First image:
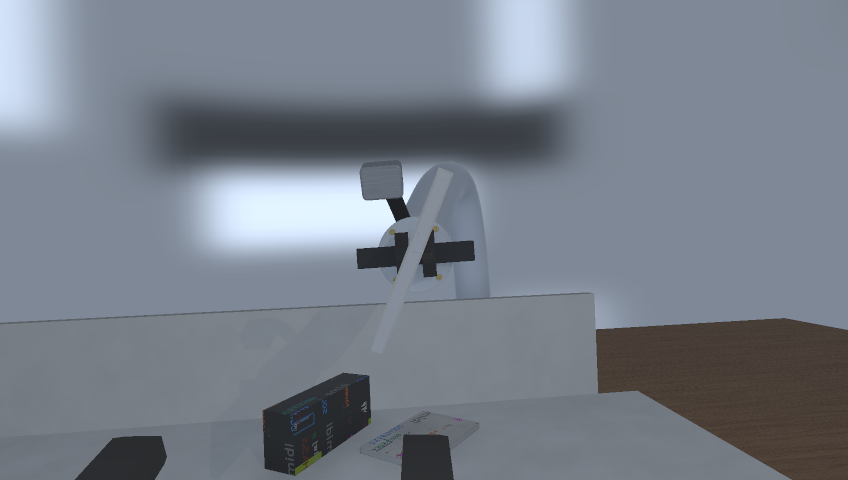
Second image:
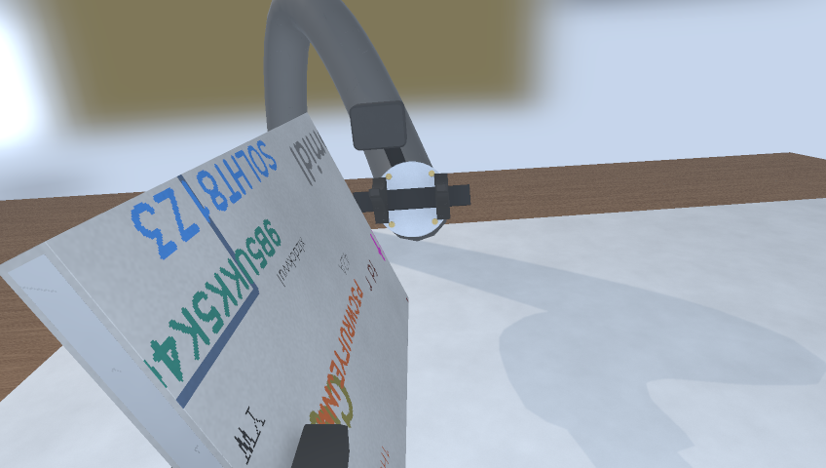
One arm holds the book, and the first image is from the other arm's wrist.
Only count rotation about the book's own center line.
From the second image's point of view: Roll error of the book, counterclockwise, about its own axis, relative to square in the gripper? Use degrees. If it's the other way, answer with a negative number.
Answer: 25

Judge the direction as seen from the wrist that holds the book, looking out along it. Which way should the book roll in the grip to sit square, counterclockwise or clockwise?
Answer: clockwise
